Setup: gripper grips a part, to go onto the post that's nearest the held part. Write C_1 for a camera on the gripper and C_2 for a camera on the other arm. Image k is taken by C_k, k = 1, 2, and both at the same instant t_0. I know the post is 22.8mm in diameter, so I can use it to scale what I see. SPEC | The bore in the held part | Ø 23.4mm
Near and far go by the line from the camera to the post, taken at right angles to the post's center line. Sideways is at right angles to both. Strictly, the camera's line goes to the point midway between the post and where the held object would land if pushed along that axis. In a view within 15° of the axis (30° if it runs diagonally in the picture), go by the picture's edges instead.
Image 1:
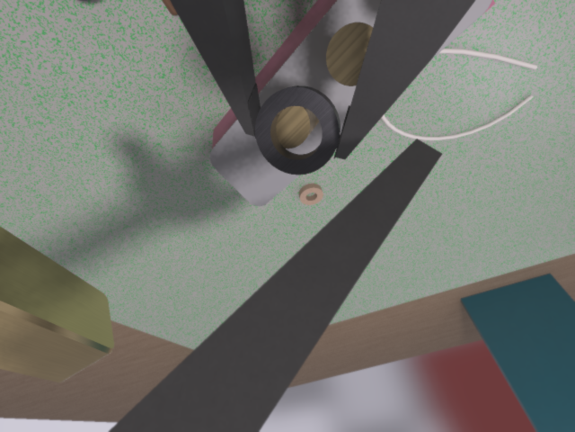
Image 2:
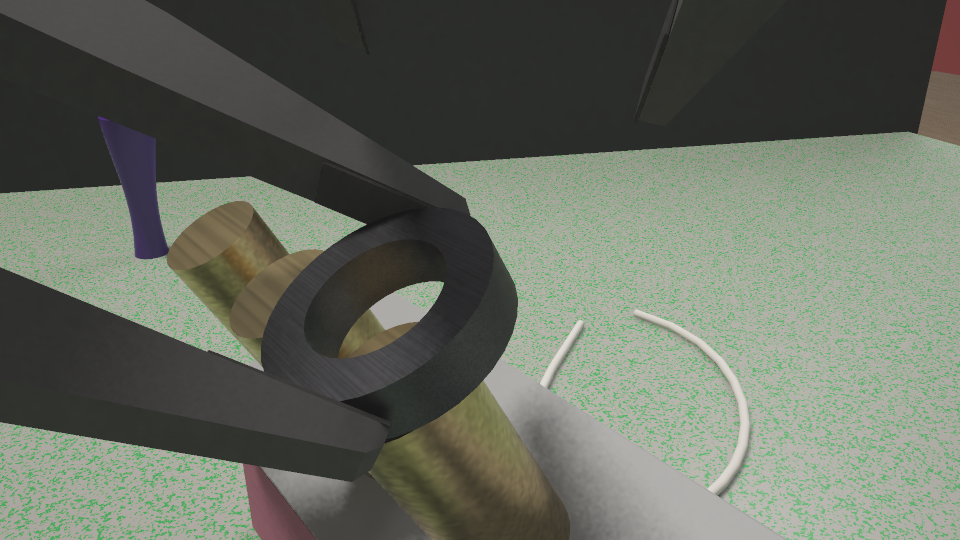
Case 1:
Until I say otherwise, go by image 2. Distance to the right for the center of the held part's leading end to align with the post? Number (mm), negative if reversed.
-5.3
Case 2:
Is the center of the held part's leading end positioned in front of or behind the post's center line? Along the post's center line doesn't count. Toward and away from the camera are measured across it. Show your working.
Image 2: leading end at (403, 336), post at (391, 379)
Image 1: leading end at (299, 129), post at (286, 125)
Let g be the gap along the axis, d the offset away from image 2's camera, and s the offset to the right in image 2
s ≈ 5.3 mm
In image 2 it looks 4.1 mm out along the axis: 0.76 g + 0.65 d - 0.02 s = 4.1
In image 1 it looks -3.8 mm out along the axis: 0.29 g - 0.96 d + 0.06 s = -3.8
Solving: g = 1.5 mm, d = 4.7 mm
=> behind
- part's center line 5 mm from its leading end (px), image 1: (297, 132)
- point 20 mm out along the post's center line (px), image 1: (275, 133)
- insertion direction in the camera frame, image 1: [0.23, -0.46, 0.86]
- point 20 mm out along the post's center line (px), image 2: (322, 289)
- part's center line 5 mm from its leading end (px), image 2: (388, 315)
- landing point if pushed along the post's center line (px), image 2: (408, 343)
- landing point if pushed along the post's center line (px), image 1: (300, 129)
